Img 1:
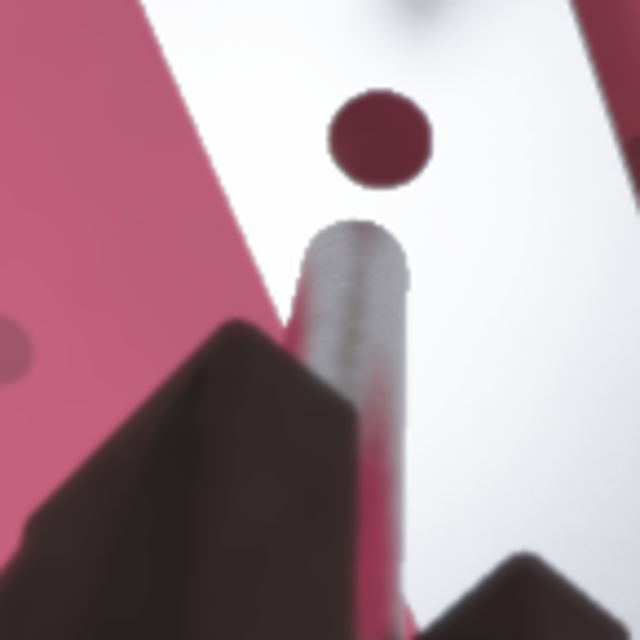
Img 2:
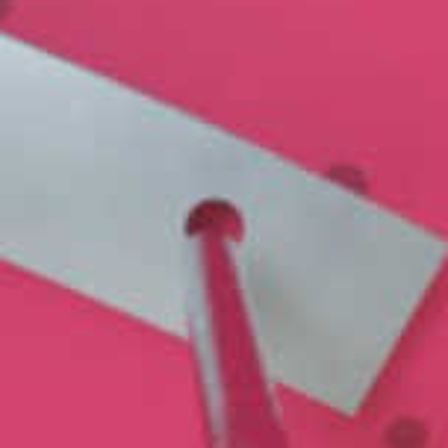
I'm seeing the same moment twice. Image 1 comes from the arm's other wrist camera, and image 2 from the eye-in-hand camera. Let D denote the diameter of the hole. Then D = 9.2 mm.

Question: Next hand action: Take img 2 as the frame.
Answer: Swing the held part's rear end 7 degrees left and 10 degrees toward the top of the picture, pivoting on its leading end. Move the held part 1.1 mm toward the bottom of the picture. Then push it straight in.
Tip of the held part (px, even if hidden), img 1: (355, 268)
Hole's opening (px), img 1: (380, 140)
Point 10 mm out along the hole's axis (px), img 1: (374, 188)
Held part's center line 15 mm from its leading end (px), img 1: (348, 319)
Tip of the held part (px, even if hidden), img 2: (207, 255)
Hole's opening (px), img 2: (214, 227)
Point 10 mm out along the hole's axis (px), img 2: (211, 242)
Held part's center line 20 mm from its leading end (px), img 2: (221, 323)
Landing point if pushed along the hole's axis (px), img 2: (215, 220)
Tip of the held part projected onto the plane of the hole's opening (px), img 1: (370, 148)
